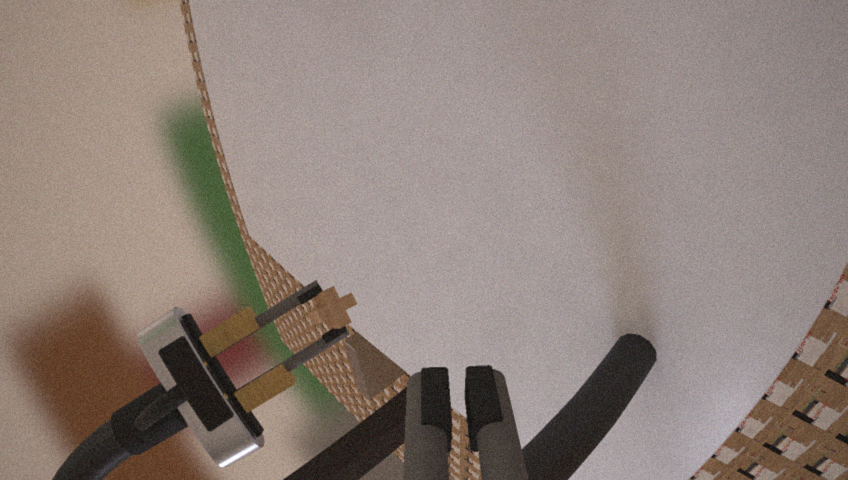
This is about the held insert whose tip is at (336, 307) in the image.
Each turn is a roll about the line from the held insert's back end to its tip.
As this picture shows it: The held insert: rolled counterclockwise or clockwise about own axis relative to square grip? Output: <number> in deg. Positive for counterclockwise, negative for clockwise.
-6
